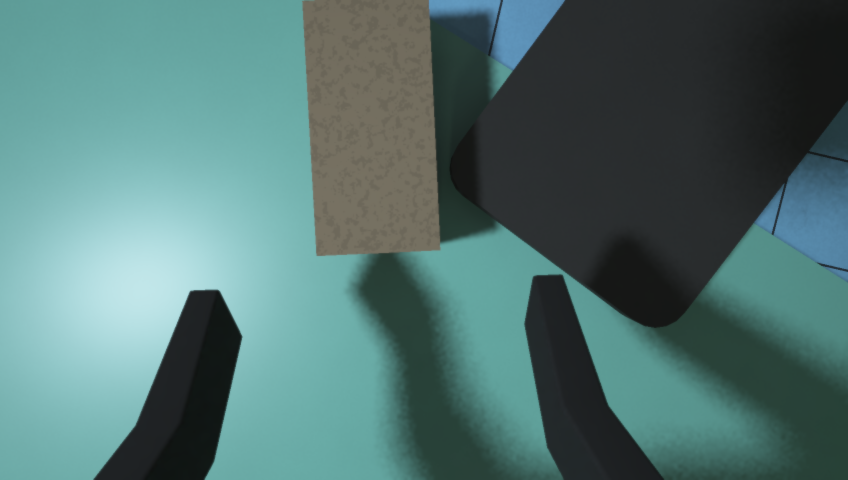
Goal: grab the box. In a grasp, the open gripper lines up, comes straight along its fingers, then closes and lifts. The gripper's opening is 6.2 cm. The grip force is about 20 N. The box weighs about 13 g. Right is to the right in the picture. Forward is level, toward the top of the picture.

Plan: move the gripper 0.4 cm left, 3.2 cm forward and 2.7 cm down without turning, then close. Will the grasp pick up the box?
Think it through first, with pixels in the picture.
Open fingertips: (251, 171) and (494, 161)
Their height above the table: 2.0 cm
Way in: clear.
The fingers overlap it by 2.0 cm from their tips.
Width at the pads: 2.9 cm
Once gripped, the pads press on it head-on.
Weight: about 13 g
Center of mass: (376, 135)
The pads can hold that.
Answer: Yes
